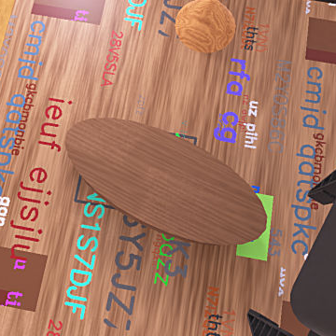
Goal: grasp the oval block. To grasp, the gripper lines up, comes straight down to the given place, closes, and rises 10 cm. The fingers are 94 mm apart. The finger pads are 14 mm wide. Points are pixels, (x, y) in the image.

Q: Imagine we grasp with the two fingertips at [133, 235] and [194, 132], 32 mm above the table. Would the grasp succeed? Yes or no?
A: Yes
